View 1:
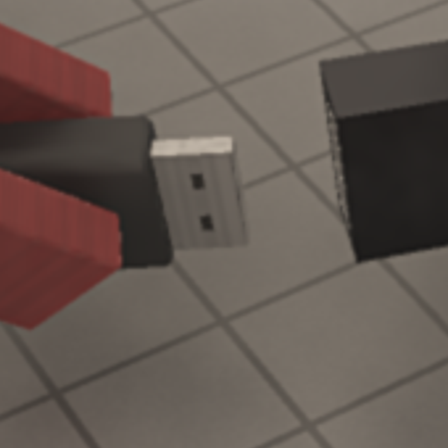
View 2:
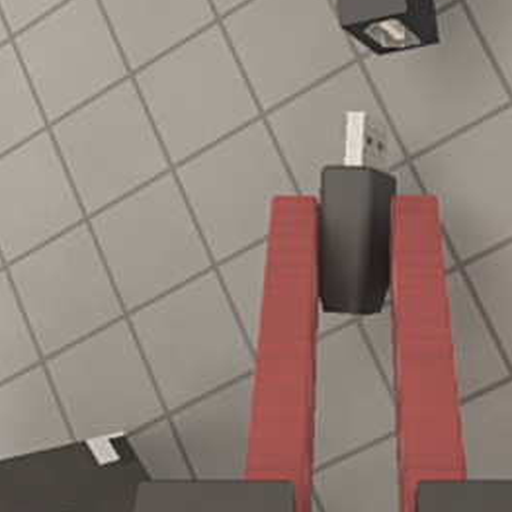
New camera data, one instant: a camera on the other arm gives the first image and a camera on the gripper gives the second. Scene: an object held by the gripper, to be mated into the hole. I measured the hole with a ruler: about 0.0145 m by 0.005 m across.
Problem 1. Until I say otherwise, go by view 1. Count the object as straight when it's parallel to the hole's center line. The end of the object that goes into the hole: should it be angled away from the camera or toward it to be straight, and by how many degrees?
Away from the camera, 8°

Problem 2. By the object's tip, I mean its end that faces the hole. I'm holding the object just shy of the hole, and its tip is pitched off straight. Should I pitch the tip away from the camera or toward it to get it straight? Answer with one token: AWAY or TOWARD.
AWAY

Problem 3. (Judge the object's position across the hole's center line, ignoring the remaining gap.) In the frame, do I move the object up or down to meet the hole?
up

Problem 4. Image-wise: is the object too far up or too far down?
Too far down

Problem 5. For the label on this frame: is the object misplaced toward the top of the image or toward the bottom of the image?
Bottom

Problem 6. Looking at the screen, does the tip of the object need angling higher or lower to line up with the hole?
Higher

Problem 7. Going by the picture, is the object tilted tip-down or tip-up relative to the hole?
tip-down

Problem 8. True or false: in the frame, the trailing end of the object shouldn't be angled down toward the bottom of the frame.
False

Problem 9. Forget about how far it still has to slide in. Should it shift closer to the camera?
Yes

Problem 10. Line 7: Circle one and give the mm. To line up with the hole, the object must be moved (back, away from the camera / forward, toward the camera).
Forward, toward the camera, 11 mm

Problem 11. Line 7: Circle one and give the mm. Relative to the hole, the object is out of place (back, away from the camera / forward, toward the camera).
Back, away from the camera, 11 mm
